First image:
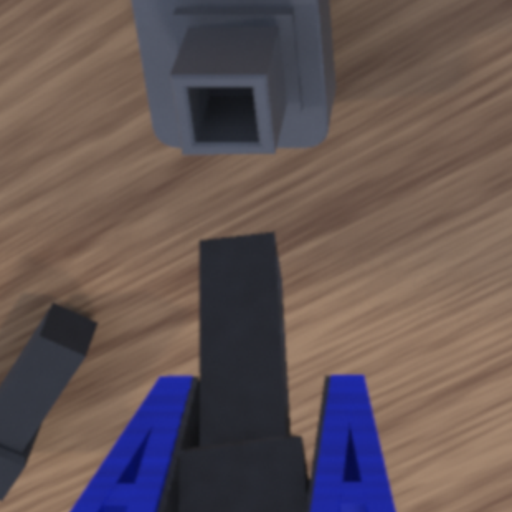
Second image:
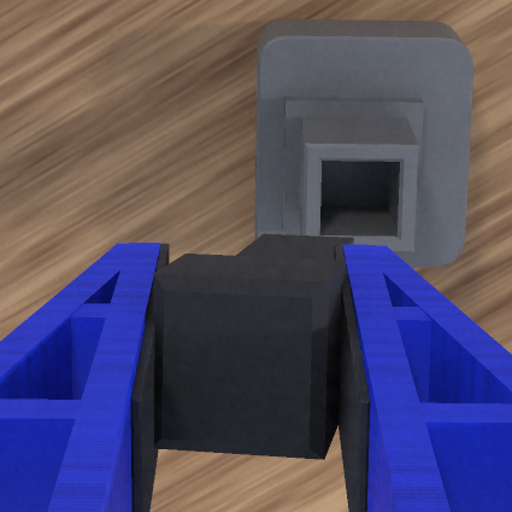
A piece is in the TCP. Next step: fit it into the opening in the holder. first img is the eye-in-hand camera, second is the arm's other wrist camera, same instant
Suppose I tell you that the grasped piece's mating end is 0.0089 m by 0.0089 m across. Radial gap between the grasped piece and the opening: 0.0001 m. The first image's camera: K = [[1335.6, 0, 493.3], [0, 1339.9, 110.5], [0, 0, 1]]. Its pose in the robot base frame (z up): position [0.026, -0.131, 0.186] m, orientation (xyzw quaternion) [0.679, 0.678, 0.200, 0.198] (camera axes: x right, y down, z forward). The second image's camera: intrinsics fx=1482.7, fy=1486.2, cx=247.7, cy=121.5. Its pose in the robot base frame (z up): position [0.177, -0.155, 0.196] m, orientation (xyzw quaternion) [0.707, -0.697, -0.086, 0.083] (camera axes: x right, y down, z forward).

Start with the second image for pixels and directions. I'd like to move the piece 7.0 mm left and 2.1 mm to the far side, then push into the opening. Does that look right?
Not yet. That move goes the wrong way. Swing the piece's tail end 7 deg right and 13 deg to the far side, pivoting on its tip. Move the piece 7.0 mm right and 2.1 mm to the far side. Then guide it straight in.
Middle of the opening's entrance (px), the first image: (223, 116)
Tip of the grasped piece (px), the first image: (241, 259)
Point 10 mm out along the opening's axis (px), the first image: (210, 157)
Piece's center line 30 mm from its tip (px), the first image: (248, 479)
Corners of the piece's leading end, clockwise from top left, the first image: (199, 239), (274, 231), (282, 278), (209, 287)
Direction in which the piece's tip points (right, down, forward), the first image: [-0.16, -0.69, 0.71]
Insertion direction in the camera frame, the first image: [0.00, -0.54, 0.84]
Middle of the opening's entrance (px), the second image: (360, 199)
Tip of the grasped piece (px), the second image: (307, 281)
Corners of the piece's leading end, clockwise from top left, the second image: (263, 233), (353, 237), (351, 328), (261, 324)
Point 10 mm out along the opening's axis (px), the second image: (366, 225)
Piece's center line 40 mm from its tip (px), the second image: (240, 363)
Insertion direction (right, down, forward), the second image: [0.01, -0.24, 0.97]
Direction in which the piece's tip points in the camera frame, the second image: [0.16, -0.04, 0.99]
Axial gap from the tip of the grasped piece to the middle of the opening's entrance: 30.4 mm
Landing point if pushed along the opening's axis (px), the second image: (298, 192)
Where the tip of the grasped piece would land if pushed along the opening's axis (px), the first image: (275, 121)
